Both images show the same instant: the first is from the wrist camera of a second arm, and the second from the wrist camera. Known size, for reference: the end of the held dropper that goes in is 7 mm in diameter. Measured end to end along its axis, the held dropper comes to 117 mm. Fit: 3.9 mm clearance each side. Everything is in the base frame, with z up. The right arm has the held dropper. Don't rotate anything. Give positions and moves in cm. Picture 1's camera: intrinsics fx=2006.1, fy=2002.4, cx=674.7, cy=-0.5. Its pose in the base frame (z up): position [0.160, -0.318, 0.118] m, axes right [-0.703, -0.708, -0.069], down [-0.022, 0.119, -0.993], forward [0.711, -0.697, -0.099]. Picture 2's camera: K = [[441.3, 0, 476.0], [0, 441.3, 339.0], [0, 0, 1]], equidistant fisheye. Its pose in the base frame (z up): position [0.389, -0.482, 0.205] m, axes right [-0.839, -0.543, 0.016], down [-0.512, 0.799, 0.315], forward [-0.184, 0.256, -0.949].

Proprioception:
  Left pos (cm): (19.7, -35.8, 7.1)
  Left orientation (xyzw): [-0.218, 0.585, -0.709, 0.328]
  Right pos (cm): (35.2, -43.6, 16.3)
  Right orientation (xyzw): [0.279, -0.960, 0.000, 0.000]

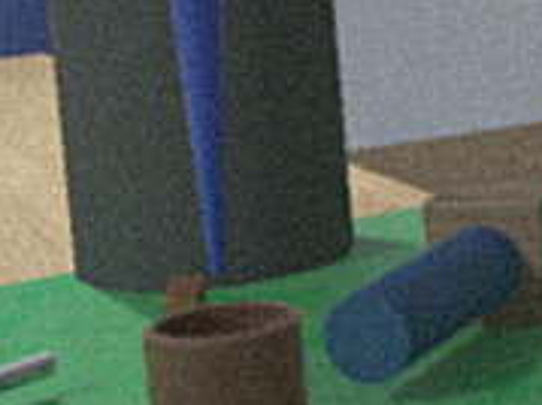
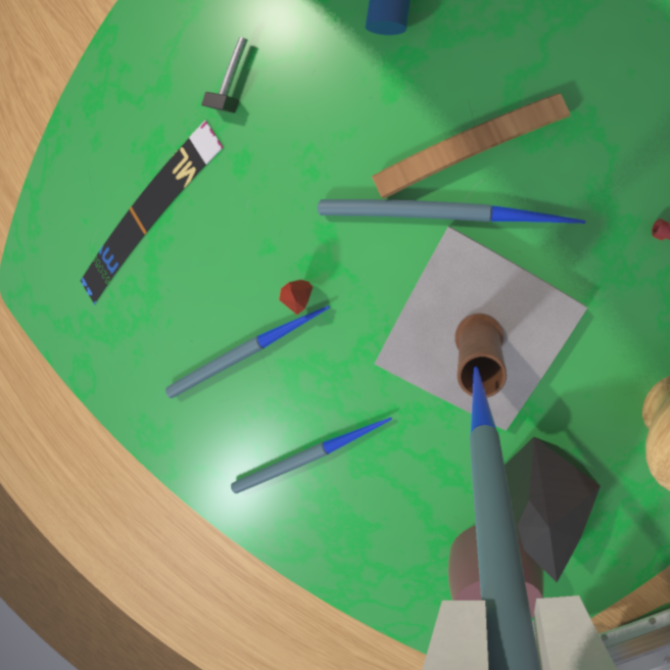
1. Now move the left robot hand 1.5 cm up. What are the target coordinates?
(19.7, -35.8, 8.6)
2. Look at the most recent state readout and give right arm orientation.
[0.279, -0.960, 0.000, 0.000]
